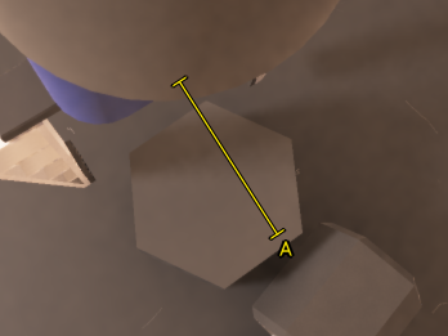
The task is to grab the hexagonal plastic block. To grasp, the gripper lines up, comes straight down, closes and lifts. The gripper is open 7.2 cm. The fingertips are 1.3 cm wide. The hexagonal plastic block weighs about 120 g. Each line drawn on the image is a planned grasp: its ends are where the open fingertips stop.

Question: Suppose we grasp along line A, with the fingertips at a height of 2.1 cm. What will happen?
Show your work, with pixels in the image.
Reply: Open fingertips: [179, 81] and [277, 234]
Way in: a finger hits the hexagonal plastic block at [272, 239].
Answer: A finger hits the hexagonal plastic block on the way in.
